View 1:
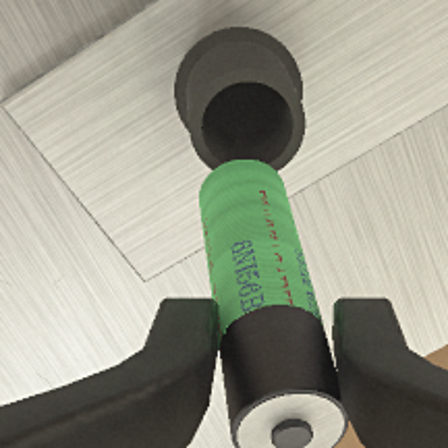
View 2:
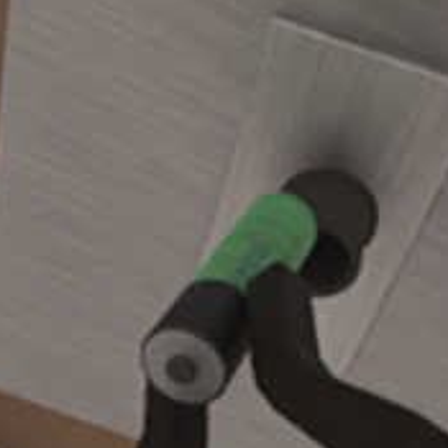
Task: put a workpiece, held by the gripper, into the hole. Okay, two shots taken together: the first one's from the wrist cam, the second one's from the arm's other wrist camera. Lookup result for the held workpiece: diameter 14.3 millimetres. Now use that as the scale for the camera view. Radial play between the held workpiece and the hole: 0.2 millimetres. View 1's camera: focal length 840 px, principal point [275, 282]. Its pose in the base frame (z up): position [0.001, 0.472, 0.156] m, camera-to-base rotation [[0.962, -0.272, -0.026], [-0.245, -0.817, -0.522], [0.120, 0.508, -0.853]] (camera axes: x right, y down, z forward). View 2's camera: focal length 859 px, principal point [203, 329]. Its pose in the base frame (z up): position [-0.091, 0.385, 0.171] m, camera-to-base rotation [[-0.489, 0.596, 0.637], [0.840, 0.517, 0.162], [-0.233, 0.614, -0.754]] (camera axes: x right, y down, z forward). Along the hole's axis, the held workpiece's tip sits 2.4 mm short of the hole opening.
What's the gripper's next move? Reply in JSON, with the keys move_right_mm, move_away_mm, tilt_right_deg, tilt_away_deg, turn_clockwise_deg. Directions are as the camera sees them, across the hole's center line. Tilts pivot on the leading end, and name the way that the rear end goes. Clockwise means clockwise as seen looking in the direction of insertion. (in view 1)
{"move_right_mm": 3.4, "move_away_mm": -10.4, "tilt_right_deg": 0, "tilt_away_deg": -9, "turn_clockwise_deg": 0}
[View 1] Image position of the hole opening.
[247, 126]
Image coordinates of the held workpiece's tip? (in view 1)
[242, 195]
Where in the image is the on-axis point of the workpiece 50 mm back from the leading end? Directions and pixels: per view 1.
[291, 431]
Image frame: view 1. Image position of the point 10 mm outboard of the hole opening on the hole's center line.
[253, 150]
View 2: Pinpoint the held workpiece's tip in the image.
[281, 225]
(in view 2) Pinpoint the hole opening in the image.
[314, 260]
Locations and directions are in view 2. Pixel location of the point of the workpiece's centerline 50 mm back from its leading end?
[182, 367]
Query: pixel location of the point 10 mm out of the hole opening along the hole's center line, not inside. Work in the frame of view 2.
[307, 289]
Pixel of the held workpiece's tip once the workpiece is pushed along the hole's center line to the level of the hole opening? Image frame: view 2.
[283, 219]
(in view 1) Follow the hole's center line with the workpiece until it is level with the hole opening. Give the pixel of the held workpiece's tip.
[240, 189]
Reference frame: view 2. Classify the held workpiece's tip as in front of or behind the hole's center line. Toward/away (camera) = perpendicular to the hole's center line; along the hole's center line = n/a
In front
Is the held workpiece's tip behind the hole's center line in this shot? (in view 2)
No
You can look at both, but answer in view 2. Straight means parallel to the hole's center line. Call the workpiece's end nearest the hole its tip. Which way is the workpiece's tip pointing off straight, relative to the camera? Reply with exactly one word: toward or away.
away
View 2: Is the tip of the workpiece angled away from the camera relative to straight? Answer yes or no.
yes
